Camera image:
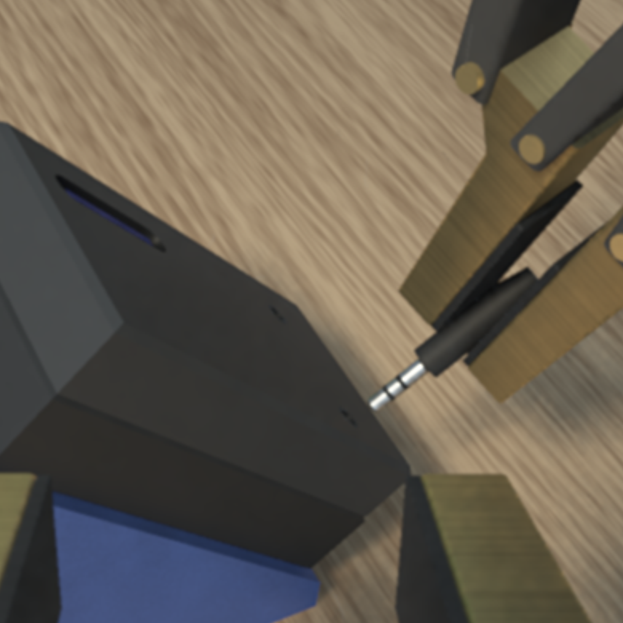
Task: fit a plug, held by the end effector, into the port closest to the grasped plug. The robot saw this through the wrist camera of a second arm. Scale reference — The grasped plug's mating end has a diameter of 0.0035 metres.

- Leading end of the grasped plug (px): [371, 406]
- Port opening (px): [348, 417]
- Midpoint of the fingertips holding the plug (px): [476, 325]
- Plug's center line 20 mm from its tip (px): [449, 344]
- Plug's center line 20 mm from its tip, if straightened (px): [445, 339]
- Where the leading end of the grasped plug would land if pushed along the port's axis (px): [352, 424]
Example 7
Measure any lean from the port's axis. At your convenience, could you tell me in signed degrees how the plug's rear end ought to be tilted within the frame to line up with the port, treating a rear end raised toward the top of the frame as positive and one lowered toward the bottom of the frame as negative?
+4°
